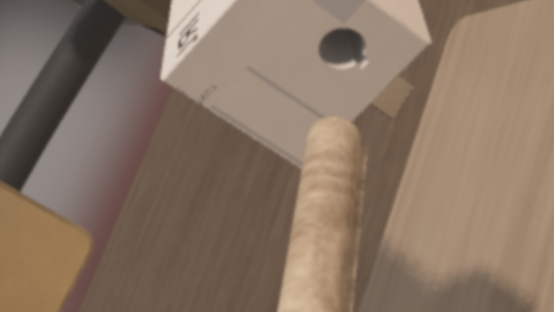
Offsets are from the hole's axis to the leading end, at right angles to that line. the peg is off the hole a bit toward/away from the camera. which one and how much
away, 0.9 mm

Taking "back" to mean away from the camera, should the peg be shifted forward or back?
forward

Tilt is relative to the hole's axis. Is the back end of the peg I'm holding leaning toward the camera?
No.

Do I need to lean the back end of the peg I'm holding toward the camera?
Yes.

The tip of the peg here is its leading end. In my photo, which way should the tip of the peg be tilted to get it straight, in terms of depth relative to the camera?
Away from the camera

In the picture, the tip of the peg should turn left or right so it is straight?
left

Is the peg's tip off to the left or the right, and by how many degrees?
The right, 11°

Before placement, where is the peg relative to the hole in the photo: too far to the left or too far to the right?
It's too far to the left.

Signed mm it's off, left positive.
3.3 mm

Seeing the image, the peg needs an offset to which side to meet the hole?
The right

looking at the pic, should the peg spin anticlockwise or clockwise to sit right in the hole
clockwise

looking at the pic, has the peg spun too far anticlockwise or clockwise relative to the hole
anticlockwise
